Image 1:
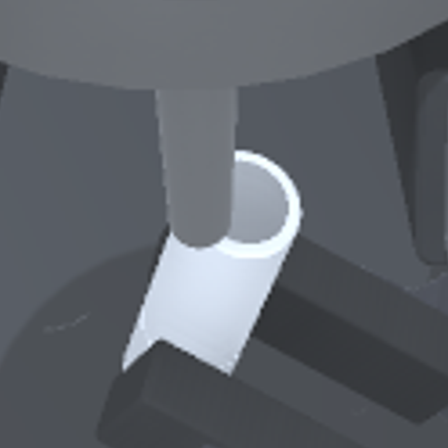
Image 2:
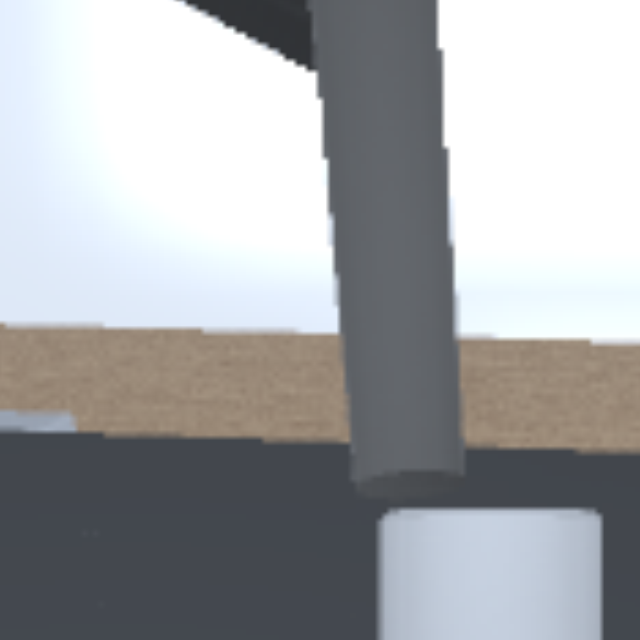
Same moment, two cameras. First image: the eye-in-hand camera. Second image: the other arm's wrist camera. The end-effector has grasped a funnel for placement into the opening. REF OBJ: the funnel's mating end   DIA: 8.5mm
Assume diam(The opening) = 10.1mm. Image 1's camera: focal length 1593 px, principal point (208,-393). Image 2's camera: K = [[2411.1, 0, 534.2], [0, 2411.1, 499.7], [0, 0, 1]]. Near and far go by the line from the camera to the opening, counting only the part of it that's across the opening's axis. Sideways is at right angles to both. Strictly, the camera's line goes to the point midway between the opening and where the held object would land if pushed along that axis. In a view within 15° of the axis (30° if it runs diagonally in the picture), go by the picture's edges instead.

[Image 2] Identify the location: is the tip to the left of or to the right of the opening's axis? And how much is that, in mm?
Left, 4.9 mm

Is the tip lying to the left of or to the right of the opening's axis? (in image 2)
Left

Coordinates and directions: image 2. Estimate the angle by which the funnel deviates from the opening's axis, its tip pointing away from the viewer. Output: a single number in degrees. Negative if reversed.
-12

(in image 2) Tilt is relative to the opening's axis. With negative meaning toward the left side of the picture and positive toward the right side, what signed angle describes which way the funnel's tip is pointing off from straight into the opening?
+4°

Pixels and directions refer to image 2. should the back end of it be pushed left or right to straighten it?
right

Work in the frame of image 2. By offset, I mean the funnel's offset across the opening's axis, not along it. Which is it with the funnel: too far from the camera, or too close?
Too far from the camera, 4.3 mm.

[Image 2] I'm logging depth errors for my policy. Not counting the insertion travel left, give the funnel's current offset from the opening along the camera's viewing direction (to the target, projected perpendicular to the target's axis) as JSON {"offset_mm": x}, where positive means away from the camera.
{"offset_mm": 4.3}
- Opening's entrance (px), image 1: (244,201)
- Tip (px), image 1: (200,218)
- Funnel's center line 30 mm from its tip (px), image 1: (195,60)
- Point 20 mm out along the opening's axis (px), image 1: (286,99)
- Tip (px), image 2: (410,485)
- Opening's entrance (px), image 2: (491,512)
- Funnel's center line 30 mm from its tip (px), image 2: (376,33)
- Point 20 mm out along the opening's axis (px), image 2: (491,177)
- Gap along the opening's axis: 1.8 mm
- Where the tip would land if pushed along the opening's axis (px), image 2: (410,514)
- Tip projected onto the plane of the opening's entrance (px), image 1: (196,227)
